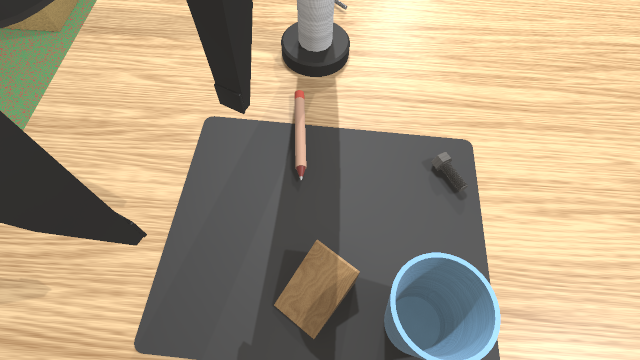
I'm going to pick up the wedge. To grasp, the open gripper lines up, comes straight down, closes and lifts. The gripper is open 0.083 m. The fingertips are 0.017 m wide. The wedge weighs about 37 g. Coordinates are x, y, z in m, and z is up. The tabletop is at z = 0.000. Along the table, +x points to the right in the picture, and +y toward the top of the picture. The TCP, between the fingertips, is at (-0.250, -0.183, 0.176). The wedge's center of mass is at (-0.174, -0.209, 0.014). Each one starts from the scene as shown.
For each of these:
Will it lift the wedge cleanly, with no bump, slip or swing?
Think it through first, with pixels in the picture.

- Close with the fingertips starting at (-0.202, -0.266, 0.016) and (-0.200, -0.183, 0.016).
Open fingertips: (287, 354) and (293, 254)
Their height above the table: 0.016 m
Way in: clear.
The fingers overlap it by 0.011 m from their tips.
They meet a corner or a slope.
That's too steep for friction to hold.
Answer: No.

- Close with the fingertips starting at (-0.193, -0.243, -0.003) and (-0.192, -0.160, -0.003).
Open fingertips: (299, 326) and (303, 238)
Their height above the table: -0.003 m
Way in: a finger hits the wedge at (308, 326).
Answer: No.
